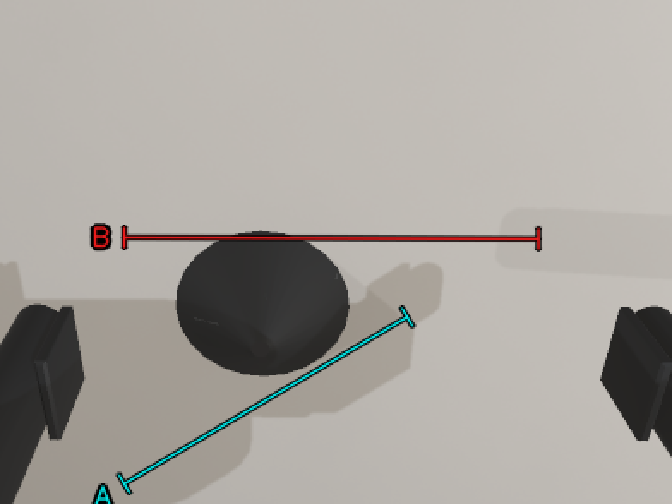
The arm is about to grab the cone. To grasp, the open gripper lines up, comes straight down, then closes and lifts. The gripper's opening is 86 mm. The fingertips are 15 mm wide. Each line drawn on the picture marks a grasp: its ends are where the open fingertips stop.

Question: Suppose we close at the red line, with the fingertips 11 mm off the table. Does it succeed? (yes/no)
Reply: no
